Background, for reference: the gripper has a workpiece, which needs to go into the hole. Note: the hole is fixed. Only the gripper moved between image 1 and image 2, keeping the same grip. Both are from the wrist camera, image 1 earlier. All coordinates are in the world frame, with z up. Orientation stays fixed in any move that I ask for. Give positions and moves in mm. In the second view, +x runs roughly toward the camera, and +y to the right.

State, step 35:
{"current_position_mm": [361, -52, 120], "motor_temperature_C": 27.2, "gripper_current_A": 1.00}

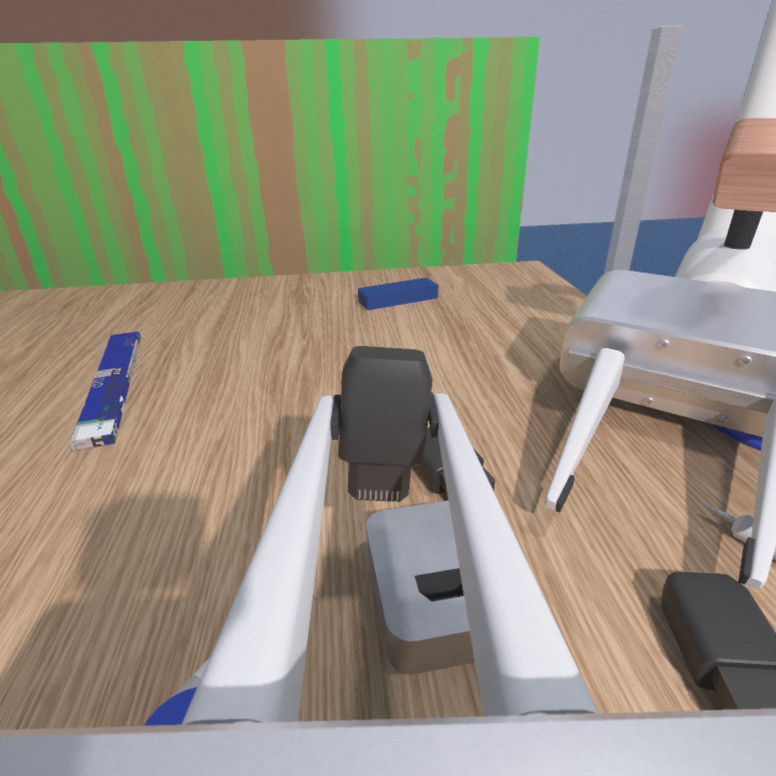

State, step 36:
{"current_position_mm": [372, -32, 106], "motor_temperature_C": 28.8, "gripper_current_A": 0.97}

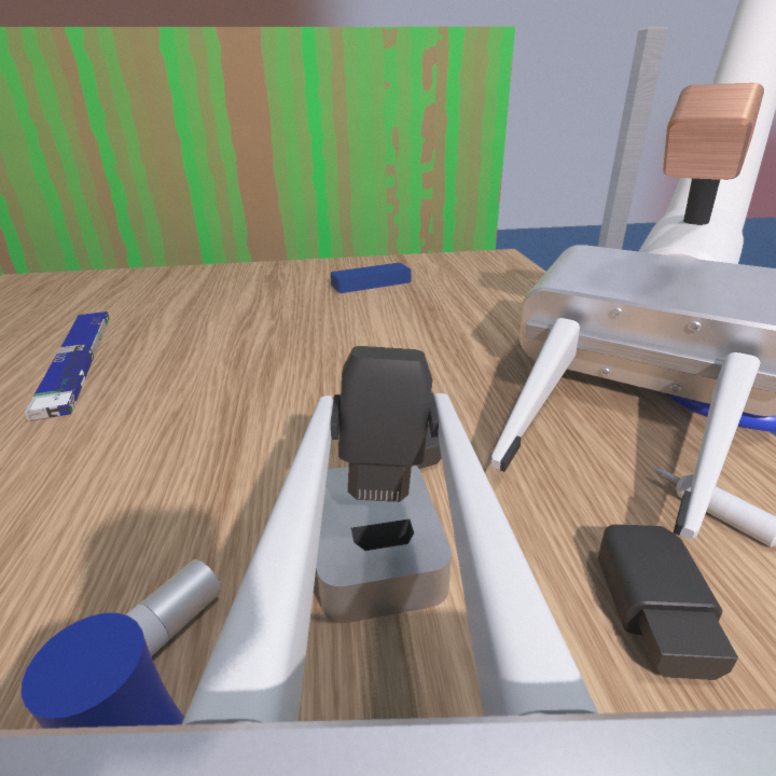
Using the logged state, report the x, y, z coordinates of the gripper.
[372, -32, 106]
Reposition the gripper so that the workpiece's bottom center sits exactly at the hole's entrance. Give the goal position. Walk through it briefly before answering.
Now at [372, -32, 106]
Move by [4, 1, -15]
x: 372 + 4 = 376
y: -32 + 1 = -31
z: 106 - 15 = 91
Answer: [376, -31, 91]
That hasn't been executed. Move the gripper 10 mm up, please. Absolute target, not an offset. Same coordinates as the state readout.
[372, -32, 116]
